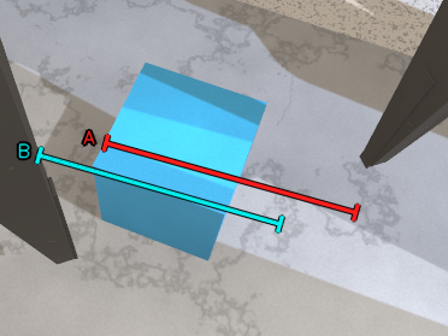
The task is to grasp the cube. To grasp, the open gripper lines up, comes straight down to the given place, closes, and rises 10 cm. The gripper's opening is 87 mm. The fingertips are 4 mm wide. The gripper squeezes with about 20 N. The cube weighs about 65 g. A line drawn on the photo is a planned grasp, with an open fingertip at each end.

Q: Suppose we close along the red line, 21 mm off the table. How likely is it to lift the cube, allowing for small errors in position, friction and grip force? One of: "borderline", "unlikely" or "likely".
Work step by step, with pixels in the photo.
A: Open fingertips: (105, 142) and (355, 212)
Way in: clear.
The fingers overlap it by 21 mm from their tips.
Width at the pads: 41 mm
Once gripped, the pads press on it about 5° from head-on.
Weight: about 65 g
Center of mass: (178, 166), 1 mm horizontally from the middle of where it's gripped
The pads can hold that.
Answer: likely
